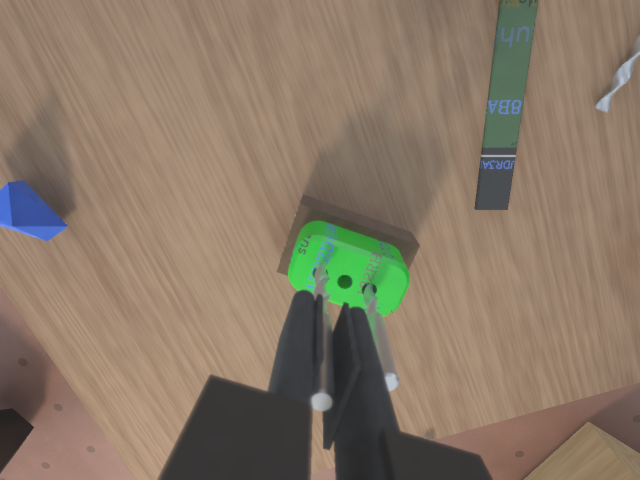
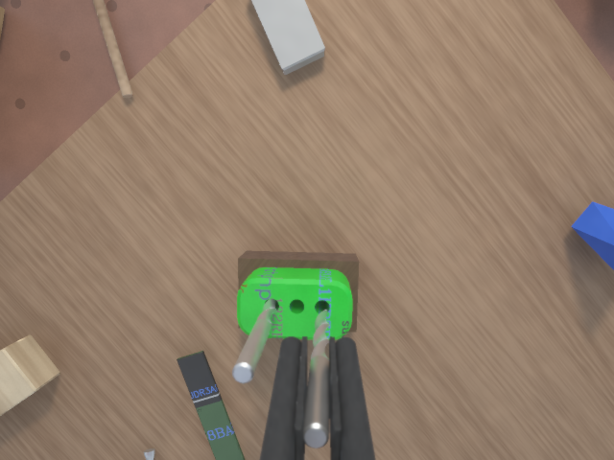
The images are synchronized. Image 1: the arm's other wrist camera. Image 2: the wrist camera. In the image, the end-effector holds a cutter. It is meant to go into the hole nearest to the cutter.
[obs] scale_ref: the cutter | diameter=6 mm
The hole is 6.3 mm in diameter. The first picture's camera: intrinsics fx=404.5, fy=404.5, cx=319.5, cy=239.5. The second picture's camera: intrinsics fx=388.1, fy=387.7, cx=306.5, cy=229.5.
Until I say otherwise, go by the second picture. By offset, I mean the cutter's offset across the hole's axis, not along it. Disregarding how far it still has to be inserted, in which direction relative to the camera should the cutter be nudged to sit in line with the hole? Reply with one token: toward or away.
toward
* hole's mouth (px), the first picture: [320, 273]
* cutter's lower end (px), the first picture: [322, 265]
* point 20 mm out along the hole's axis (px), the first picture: [318, 295]
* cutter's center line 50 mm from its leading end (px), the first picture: [321, 332]
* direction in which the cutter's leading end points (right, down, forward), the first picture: [0.01, -0.32, 0.95]
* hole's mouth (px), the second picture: [322, 307]
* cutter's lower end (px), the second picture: [322, 315]
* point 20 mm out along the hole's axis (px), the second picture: [321, 324]
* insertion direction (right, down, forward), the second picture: [0.05, -0.13, 0.99]
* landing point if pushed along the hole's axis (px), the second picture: [322, 315]
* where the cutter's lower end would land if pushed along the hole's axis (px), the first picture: [322, 265]
